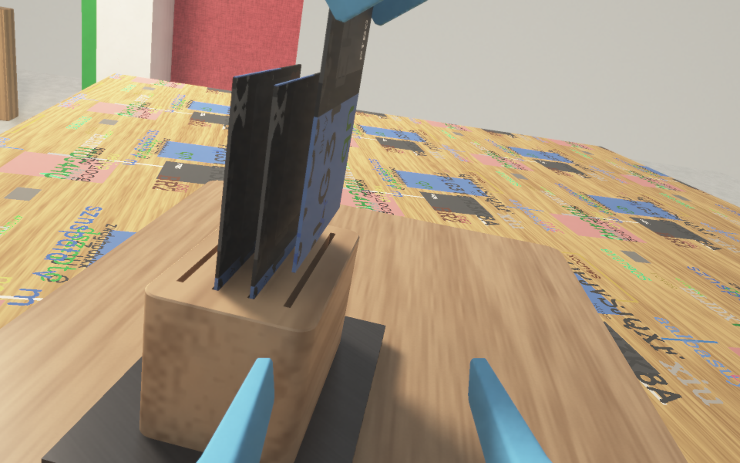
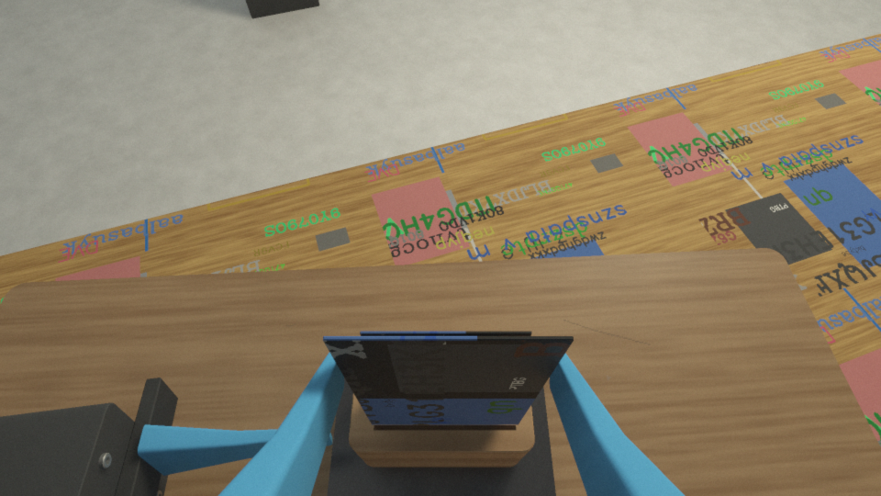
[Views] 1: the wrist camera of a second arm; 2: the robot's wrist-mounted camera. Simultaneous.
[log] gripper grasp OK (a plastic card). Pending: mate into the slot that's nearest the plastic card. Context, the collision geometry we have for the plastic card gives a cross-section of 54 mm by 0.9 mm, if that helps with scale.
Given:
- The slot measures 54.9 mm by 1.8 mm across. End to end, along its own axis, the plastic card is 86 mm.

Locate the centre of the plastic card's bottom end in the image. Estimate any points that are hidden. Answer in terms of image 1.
(319, 235)
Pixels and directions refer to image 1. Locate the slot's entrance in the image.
(313, 264)
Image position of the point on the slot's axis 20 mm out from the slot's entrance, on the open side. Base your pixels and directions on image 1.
(323, 199)
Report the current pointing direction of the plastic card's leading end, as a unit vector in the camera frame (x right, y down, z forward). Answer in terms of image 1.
[-0.17, 0.92, 0.36]
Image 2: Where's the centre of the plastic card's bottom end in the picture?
(445, 423)
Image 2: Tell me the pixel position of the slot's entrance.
(444, 427)
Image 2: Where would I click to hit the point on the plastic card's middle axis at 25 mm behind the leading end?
(445, 407)
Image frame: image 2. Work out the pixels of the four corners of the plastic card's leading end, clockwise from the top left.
(375, 422), (514, 422), (514, 424), (375, 424)
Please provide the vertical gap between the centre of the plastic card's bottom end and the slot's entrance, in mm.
9.2 mm
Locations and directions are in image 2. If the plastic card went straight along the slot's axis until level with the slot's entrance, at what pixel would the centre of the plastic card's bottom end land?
(444, 428)
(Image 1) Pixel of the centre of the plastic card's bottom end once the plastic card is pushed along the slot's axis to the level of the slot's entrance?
(314, 264)
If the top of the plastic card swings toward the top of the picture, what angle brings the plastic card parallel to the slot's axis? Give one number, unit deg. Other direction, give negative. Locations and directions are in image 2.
0
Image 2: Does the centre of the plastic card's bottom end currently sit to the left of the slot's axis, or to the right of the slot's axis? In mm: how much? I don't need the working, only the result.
0.0 mm
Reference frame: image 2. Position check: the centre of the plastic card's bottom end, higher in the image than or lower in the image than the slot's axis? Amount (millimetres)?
lower, 0.3 mm
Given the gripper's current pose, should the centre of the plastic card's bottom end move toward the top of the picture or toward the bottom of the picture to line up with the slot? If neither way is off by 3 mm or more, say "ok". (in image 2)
ok
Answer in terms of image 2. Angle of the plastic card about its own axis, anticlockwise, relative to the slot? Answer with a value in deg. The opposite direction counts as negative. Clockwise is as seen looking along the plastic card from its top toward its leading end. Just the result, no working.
0
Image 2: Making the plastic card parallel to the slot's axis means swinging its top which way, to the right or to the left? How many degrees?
0°
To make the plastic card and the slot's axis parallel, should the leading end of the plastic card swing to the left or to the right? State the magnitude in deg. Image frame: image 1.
0°
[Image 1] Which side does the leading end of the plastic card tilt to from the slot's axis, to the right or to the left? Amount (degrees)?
0°
